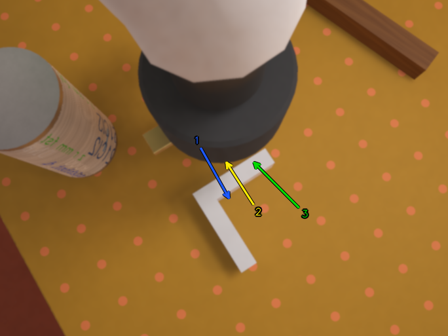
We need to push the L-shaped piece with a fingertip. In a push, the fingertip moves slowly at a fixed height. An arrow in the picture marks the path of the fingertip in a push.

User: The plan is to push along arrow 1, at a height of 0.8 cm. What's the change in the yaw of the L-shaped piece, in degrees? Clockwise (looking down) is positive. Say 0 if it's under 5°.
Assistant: 0
